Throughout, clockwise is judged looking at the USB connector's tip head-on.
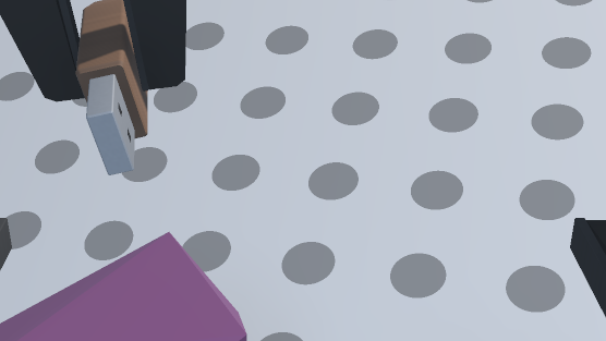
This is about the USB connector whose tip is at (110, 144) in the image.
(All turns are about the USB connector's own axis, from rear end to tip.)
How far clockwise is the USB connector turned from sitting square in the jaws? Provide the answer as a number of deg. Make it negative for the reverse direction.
-6

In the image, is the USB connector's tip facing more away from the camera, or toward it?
toward

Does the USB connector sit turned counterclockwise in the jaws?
yes
